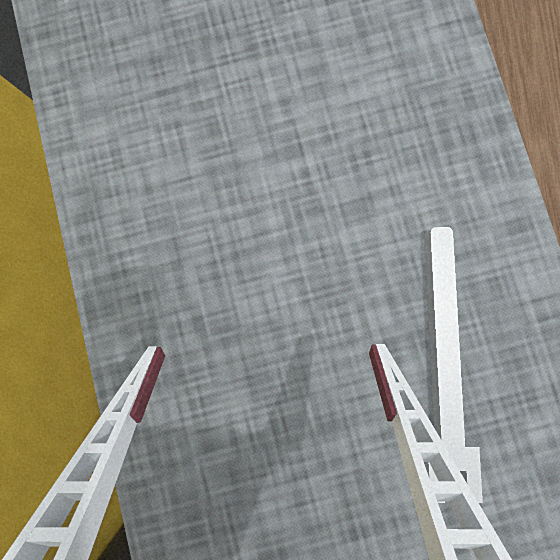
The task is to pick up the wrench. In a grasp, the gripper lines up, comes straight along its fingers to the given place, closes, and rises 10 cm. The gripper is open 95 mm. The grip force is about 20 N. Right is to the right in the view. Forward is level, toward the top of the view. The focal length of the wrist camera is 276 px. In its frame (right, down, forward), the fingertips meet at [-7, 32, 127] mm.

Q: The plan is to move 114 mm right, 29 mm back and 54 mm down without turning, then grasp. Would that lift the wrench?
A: Yes
